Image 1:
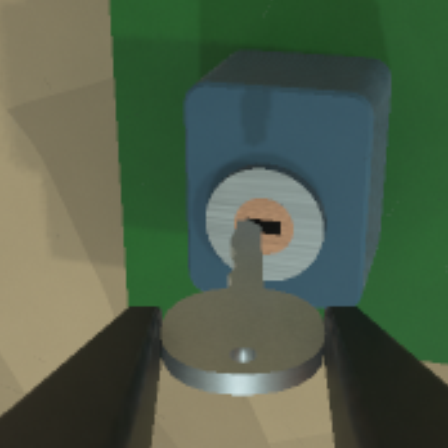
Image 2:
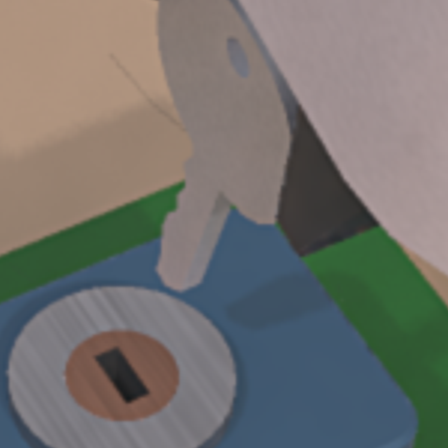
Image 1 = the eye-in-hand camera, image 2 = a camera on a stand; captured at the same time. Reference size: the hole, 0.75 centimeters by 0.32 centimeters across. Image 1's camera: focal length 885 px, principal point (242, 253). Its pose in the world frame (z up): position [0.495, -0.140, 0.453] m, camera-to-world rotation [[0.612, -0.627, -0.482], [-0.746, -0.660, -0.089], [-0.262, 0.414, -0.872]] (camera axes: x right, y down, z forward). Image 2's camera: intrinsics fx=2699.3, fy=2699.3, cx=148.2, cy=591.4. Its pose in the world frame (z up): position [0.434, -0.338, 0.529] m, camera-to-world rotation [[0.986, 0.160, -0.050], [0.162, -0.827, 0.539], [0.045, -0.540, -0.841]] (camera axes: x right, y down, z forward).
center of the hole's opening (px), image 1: (263, 226)
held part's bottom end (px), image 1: (242, 225)
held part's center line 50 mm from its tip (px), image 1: (242, 373)
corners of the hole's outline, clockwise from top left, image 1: (246, 217), (281, 221), (281, 235), (246, 231)
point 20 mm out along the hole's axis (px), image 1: (238, 267)
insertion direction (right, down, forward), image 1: [0.26, -0.41, 0.87]
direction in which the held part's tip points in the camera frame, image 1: [0.00, -0.45, 0.89]
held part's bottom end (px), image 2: (170, 272)
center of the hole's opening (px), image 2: (122, 375)
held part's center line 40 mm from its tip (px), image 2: (238, 92)
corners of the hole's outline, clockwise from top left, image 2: (93, 356), (117, 346), (151, 393), (126, 404)
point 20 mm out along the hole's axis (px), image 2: (129, 260)
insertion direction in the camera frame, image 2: [-0.05, 0.54, 0.84]
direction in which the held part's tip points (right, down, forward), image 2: [-0.15, 0.32, 0.94]
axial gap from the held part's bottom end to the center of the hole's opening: 13.7 mm
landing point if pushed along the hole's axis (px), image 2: (164, 350)
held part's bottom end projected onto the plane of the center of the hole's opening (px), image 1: (260, 199)
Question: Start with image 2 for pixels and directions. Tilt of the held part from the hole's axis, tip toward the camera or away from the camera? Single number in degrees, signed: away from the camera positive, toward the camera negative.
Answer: 14
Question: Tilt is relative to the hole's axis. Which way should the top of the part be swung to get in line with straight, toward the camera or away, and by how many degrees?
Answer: Away from the camera, 14°
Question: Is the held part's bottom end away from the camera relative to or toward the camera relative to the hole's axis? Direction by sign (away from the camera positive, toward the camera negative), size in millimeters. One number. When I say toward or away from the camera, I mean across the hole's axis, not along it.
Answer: 3.9
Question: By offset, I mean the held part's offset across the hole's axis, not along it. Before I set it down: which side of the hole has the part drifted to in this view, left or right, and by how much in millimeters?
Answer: Right, 4.5 millimeters
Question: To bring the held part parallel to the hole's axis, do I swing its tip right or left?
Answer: right
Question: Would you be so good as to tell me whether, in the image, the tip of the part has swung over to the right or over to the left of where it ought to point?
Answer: It has swung 7° over to the left.
